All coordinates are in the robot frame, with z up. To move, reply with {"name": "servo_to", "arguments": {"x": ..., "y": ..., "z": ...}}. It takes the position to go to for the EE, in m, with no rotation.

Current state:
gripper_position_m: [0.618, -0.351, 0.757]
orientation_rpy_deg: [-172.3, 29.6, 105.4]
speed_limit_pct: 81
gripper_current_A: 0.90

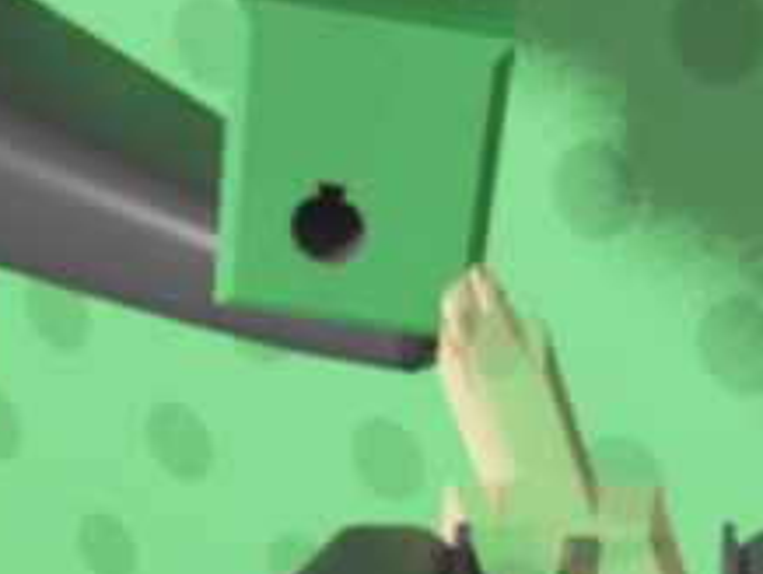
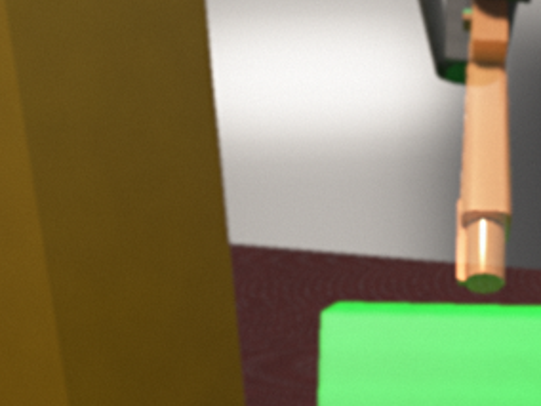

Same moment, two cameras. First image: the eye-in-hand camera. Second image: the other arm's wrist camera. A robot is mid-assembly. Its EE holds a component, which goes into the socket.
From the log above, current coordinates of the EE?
[0.618, -0.351, 0.757]
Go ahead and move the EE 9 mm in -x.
{"name": "servo_to", "arguments": {"x": 0.609, "y": -0.351, "z": 0.757}}
